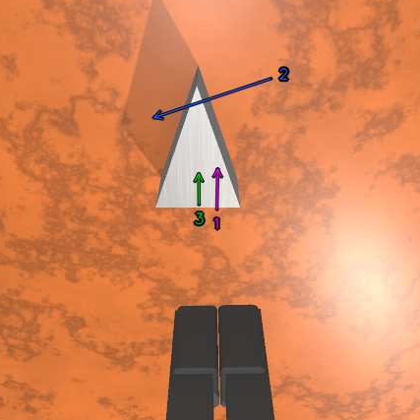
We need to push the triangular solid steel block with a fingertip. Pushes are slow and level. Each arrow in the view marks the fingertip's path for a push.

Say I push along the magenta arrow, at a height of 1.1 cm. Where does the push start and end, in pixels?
From (216, 209) to (217, 169)

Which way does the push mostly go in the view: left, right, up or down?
up

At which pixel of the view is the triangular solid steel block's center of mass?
(198, 156)

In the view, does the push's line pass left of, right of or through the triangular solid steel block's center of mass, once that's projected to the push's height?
Right of it

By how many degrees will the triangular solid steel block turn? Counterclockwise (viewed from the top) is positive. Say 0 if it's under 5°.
8
